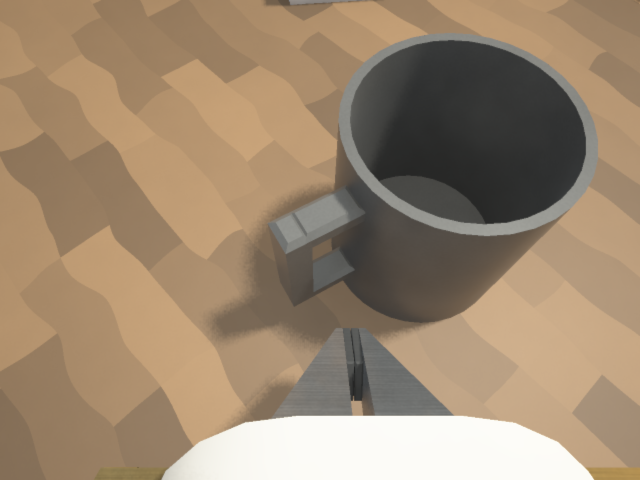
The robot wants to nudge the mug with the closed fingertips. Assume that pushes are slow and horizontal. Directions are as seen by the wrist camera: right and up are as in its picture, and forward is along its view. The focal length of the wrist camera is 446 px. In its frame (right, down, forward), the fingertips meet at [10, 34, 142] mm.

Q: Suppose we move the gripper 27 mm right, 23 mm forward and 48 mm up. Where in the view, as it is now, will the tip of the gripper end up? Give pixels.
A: [419, 202]

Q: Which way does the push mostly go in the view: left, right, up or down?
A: up

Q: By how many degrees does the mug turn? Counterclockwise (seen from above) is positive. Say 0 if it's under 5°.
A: 0

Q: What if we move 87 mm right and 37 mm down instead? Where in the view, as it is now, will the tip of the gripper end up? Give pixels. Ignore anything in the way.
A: [621, 459]

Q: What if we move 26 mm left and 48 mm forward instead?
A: [281, 318]

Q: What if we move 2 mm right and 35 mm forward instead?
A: [348, 324]

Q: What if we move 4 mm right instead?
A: [362, 345]

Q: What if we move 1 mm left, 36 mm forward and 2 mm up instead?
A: [341, 319]

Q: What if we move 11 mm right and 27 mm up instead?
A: [384, 262]

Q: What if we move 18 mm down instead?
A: [349, 401]
